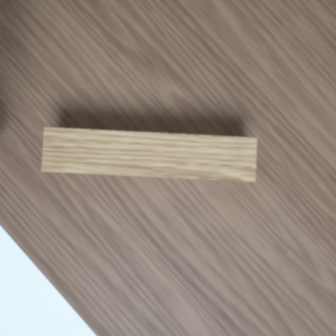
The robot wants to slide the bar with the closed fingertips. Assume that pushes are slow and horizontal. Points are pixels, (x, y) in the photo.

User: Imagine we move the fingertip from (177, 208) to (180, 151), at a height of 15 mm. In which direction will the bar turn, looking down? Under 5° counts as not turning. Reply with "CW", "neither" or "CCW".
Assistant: CCW
